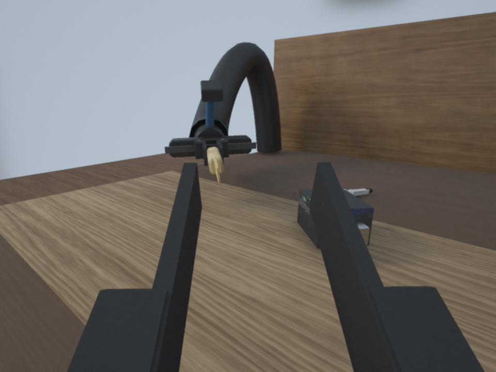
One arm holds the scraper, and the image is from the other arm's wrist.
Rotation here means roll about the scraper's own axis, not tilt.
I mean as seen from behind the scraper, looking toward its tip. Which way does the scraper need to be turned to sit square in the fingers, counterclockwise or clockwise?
counterclockwise
